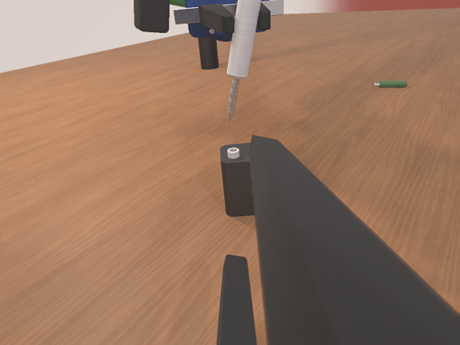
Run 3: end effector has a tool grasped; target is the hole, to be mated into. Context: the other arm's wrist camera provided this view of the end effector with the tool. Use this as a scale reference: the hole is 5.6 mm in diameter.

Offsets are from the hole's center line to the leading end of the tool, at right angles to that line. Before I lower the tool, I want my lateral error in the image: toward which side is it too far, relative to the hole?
The left.
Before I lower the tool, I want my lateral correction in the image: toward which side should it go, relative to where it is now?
The right.
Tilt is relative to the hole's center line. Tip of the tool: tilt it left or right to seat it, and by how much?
Right by 14°
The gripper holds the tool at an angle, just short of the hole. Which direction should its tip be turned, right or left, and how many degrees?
Right, 14 degrees
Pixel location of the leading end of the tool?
(229, 122)
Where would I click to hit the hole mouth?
(233, 149)
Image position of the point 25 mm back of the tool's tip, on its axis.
(235, 86)
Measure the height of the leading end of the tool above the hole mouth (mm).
19.3
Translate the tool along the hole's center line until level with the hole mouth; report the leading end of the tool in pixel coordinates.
(231, 147)
